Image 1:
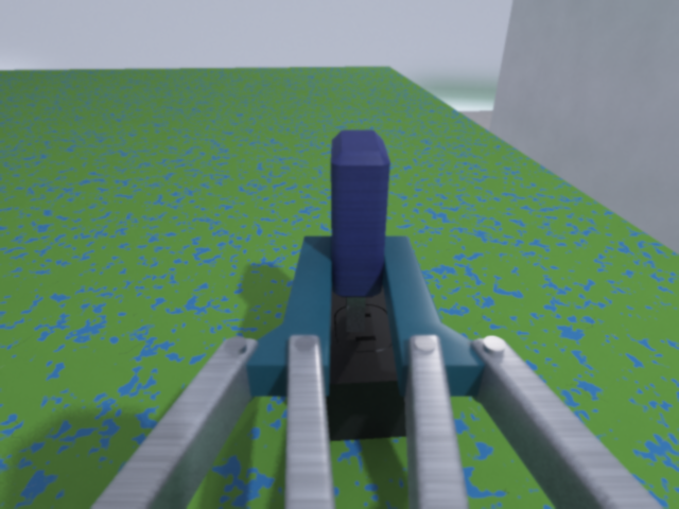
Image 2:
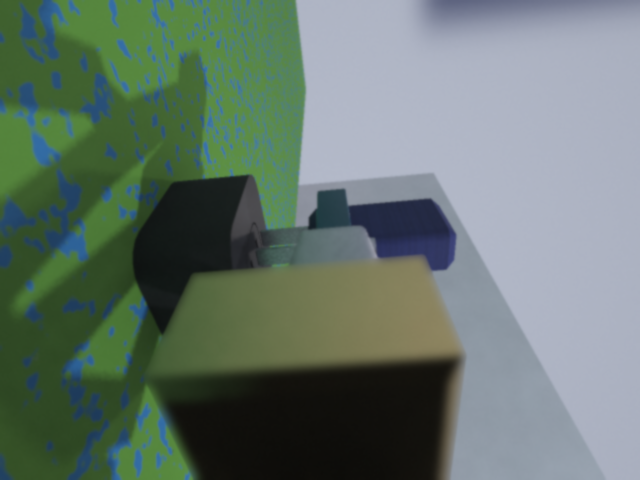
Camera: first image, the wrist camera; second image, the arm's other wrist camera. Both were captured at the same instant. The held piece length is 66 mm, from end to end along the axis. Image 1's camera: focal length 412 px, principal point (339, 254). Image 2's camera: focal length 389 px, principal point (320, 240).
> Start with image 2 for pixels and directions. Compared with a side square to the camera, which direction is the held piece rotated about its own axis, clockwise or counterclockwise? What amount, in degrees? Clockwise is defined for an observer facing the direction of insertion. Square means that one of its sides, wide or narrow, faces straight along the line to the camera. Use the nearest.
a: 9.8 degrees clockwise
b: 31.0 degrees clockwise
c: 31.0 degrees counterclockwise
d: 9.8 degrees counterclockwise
c
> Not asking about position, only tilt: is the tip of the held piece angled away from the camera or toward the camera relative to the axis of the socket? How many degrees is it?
0.0 degrees
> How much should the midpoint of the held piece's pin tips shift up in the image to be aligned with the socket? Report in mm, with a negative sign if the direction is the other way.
-3.7
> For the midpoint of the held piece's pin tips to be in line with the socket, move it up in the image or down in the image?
down
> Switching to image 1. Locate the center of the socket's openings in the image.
(363, 326)
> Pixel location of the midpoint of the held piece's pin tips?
(354, 319)
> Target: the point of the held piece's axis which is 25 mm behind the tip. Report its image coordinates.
(356, 261)
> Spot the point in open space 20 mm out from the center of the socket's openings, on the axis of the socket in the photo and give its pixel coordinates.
(365, 281)
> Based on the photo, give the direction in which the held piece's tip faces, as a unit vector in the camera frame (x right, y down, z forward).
[0.00, 0.86, 0.51]
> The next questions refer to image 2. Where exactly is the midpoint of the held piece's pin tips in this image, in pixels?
(259, 247)
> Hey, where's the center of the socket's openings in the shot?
(255, 258)
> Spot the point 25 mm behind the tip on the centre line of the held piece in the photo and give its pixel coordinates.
(329, 241)
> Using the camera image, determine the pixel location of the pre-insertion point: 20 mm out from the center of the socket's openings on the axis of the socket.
(311, 253)
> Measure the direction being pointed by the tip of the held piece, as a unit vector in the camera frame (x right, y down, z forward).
[-1.00, 0.08, 0.05]
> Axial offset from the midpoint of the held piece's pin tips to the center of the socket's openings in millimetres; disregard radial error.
1.7 mm
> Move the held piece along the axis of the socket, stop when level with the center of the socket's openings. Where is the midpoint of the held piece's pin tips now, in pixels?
(254, 247)
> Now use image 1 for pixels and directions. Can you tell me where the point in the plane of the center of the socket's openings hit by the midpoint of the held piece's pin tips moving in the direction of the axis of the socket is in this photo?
(354, 323)
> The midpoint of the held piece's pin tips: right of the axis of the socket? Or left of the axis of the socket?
left
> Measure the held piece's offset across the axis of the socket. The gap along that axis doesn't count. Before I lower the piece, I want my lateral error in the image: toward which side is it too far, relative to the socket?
The left.
